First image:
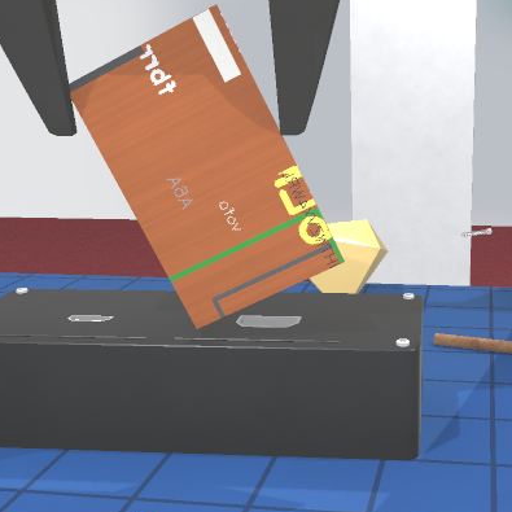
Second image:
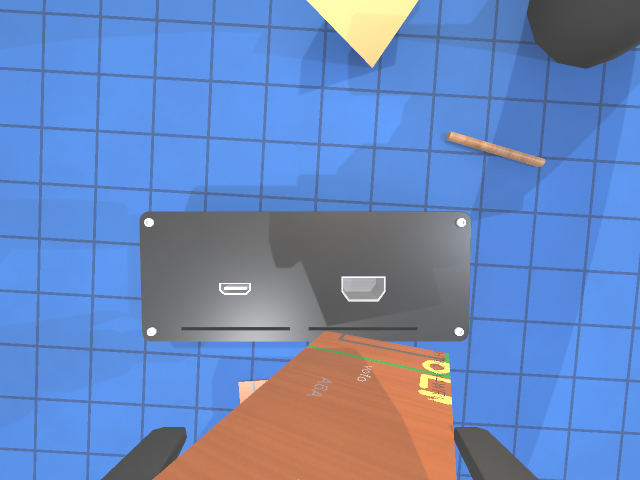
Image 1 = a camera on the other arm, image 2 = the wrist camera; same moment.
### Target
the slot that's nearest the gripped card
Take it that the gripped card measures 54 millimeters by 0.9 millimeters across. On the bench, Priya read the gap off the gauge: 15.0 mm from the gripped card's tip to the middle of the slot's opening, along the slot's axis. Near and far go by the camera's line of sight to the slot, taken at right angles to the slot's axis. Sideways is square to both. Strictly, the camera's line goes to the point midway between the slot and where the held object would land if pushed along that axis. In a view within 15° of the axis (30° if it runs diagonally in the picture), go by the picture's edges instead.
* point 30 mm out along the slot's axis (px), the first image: (251, 250)
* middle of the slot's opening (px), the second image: (363, 328)
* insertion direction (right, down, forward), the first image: [0.01, 0.97, 0.25]
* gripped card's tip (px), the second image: (380, 341)
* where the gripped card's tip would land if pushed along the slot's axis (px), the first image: (271, 340)
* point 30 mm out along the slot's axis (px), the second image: (376, 358)
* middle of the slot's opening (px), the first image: (255, 340)
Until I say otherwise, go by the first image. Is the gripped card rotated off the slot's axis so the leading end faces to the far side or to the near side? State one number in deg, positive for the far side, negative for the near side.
-6
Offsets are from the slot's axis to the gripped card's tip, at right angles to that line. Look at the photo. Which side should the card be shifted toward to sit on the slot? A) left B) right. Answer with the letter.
A
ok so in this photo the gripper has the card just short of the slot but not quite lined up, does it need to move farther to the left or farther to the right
farther to the left
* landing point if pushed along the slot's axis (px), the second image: (373, 328)
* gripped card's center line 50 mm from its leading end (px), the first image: (195, 154)
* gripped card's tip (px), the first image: (269, 296)
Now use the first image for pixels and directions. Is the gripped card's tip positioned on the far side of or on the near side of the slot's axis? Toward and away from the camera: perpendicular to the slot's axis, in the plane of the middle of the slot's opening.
near side
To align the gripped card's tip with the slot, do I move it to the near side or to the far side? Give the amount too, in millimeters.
far side, 1.1 mm
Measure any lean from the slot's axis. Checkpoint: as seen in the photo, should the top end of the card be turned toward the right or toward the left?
right
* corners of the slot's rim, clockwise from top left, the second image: (311, 327), (415, 327), (415, 330), (311, 330)
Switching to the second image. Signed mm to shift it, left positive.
4.8 mm
